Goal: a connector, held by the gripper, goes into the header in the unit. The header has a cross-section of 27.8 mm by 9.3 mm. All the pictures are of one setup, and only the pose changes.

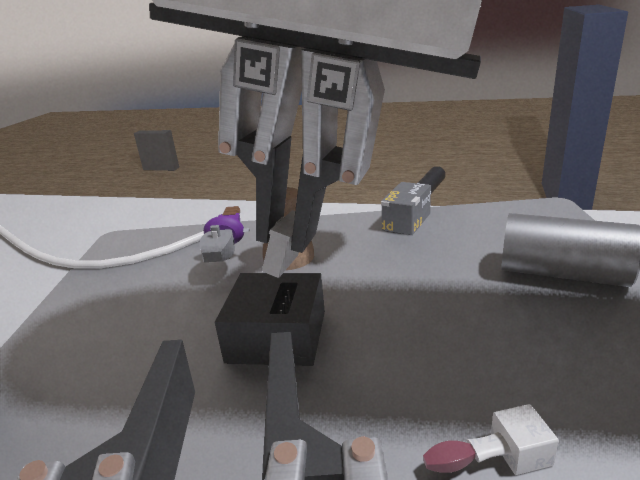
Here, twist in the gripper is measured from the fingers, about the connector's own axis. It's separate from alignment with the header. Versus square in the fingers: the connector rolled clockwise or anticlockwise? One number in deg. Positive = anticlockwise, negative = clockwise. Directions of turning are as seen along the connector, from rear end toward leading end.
0
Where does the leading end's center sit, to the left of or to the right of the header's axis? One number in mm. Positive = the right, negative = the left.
+0.5
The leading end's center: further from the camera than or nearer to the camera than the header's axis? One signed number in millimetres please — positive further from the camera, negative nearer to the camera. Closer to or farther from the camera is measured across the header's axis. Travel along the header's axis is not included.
-8.6
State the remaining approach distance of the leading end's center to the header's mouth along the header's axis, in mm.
24.5 mm

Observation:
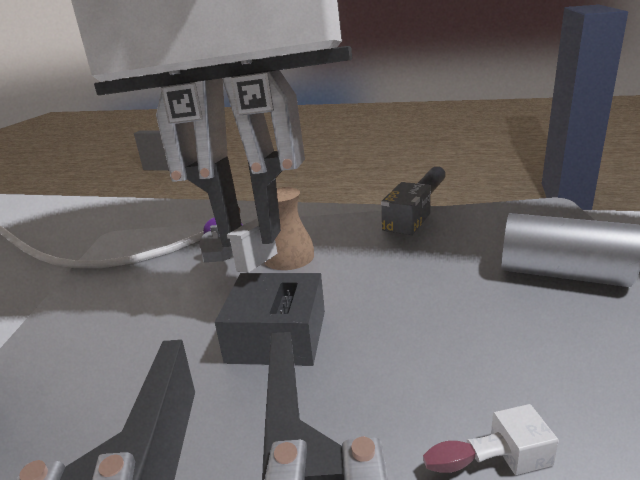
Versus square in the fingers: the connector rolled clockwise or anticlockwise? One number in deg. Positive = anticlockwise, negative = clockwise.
-21
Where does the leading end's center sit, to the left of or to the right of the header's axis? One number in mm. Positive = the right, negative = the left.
-10.8
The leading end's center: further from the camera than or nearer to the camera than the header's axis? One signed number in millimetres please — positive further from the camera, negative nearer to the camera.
+26.9
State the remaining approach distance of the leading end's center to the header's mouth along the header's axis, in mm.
7.4 mm

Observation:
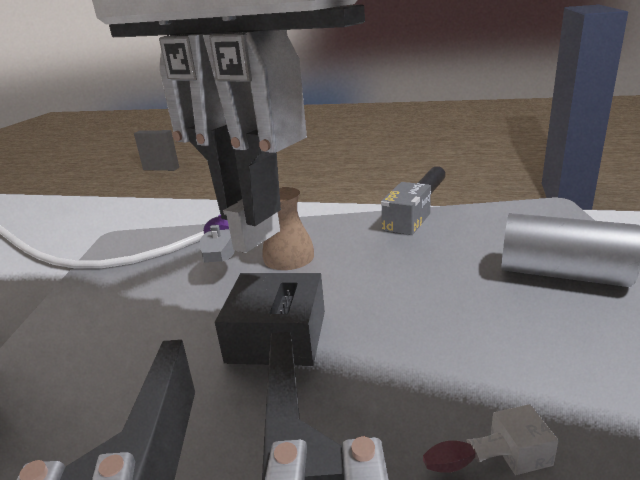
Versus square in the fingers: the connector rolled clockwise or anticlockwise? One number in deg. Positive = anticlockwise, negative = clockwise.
0
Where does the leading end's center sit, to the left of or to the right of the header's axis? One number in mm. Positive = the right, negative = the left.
-8.9
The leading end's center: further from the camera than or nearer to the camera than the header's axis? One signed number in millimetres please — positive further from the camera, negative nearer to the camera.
+11.1
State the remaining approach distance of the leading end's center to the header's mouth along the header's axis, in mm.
28.2 mm

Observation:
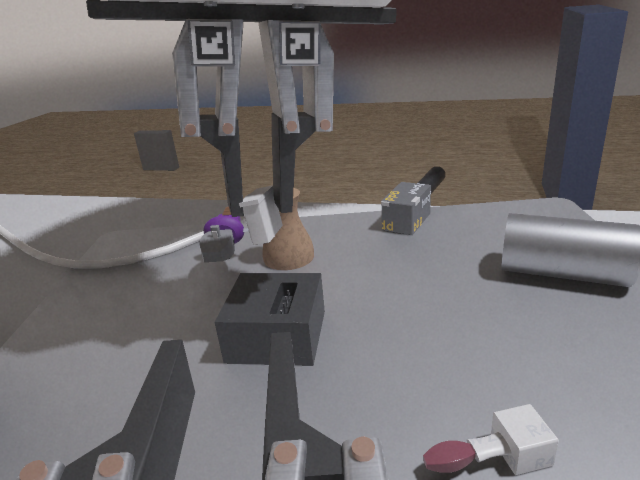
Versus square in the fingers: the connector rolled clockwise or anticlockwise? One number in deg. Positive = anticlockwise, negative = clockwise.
-25
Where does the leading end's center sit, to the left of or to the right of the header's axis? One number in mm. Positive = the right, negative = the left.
-3.3
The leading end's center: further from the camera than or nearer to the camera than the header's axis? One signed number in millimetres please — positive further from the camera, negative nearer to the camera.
+8.3
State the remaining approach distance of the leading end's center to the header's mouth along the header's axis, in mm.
31.4 mm

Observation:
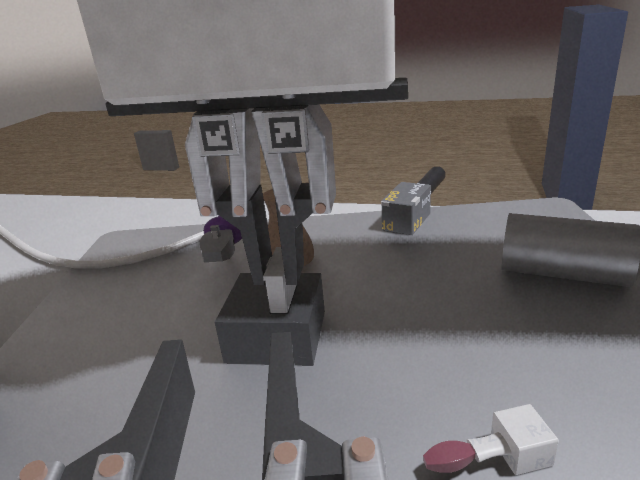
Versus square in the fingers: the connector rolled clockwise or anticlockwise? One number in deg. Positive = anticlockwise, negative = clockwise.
0
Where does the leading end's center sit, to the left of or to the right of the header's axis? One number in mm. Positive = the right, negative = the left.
0.0
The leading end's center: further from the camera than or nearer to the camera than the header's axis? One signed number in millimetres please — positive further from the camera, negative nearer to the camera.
0.0
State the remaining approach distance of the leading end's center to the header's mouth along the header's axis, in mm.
0.2 mm

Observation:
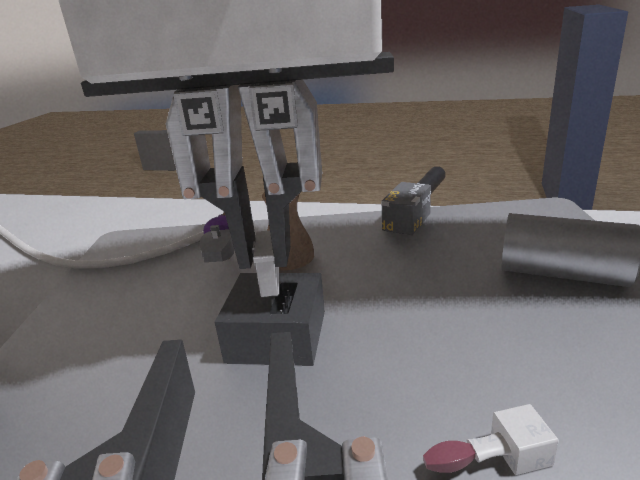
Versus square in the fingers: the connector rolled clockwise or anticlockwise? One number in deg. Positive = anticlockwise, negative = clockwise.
+7
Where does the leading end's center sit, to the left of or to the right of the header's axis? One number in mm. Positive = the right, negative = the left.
-5.7
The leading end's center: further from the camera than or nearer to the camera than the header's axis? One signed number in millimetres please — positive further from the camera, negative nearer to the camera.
+1.6
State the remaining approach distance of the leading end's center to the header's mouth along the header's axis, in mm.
9.5 mm

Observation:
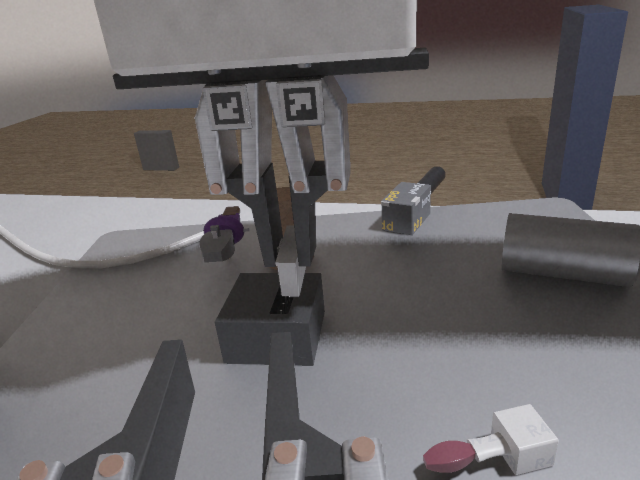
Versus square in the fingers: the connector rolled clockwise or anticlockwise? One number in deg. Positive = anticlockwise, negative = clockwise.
0
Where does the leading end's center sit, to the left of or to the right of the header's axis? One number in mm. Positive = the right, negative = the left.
+6.5
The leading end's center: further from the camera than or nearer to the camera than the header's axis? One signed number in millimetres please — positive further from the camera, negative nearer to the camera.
-1.0
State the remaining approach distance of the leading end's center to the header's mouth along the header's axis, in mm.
11.2 mm

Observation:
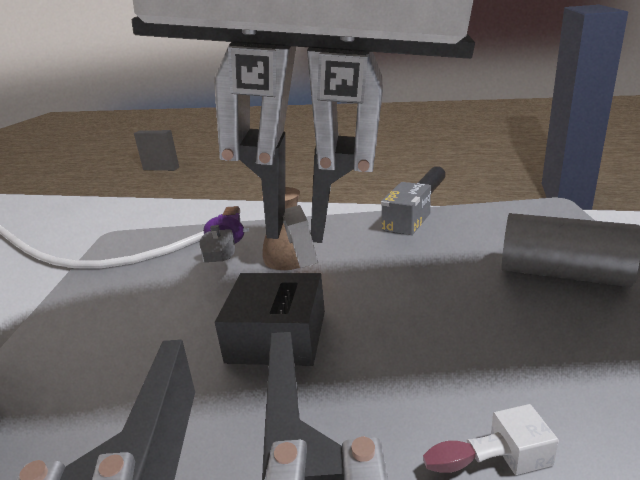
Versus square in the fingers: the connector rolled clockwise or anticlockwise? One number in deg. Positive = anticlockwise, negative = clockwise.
+14
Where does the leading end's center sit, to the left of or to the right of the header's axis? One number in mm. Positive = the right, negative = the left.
+12.8
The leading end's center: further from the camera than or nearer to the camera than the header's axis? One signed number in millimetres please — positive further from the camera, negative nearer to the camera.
-3.6
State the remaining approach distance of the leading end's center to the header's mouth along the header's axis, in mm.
23.9 mm
